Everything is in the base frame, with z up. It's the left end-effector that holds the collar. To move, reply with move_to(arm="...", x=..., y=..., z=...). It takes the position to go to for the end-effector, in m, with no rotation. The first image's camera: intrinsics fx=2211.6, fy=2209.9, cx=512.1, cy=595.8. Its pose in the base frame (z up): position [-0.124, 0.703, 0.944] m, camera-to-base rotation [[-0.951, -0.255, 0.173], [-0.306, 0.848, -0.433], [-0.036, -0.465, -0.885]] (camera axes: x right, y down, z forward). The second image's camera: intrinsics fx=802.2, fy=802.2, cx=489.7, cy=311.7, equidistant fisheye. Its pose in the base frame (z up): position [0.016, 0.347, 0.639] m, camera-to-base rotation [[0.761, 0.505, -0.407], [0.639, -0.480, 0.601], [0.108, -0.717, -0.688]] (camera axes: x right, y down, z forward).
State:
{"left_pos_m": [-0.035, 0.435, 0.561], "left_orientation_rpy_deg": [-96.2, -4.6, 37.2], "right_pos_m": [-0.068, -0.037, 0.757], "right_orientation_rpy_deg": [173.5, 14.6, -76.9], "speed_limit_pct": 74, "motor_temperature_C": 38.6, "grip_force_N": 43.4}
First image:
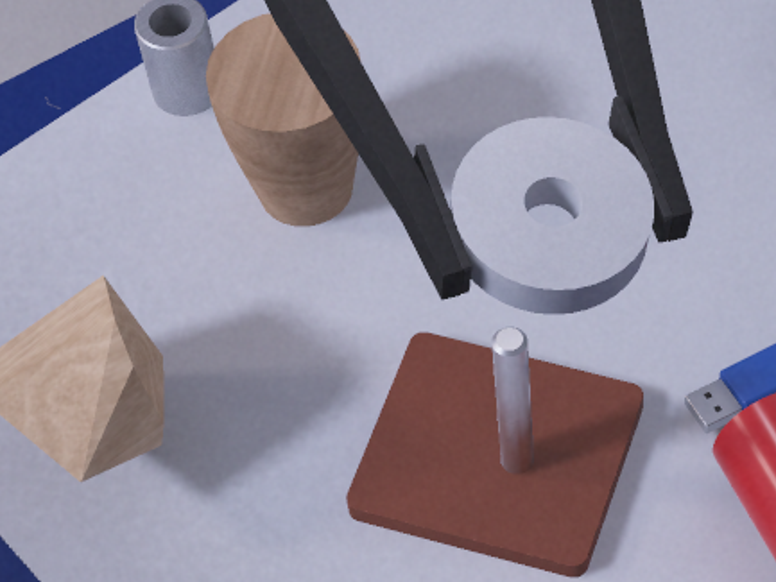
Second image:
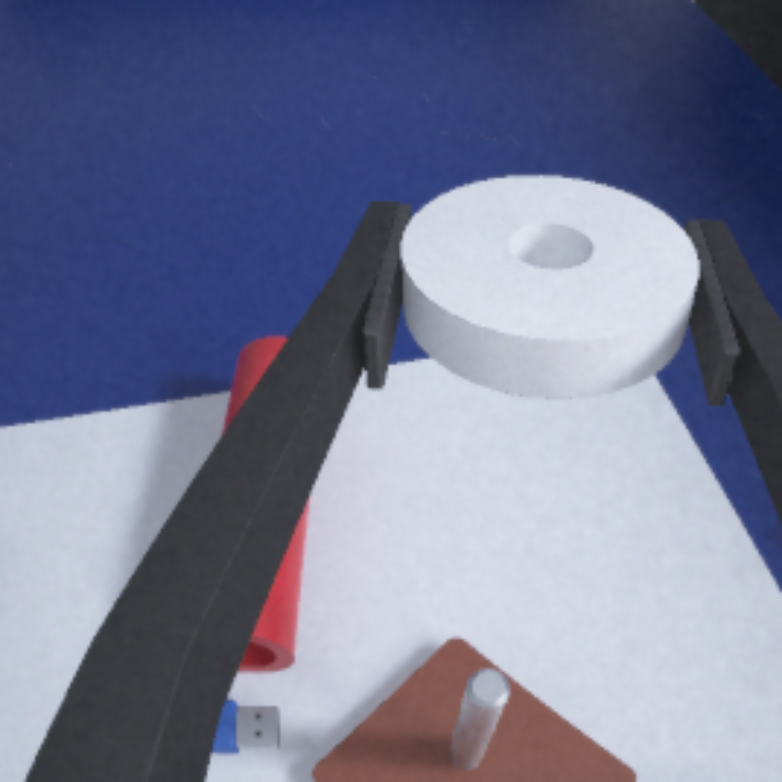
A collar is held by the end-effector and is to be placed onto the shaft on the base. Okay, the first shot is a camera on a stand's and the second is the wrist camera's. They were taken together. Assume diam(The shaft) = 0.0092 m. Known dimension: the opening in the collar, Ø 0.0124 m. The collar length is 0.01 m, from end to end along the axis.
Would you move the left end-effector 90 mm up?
move_to(arm="left", x=-0.035, y=0.435, z=0.651)

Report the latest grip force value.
43.4 N

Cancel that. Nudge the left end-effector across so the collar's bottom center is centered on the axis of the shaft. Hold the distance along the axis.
move_to(arm="left", x=-0.015, y=0.412, z=0.561)
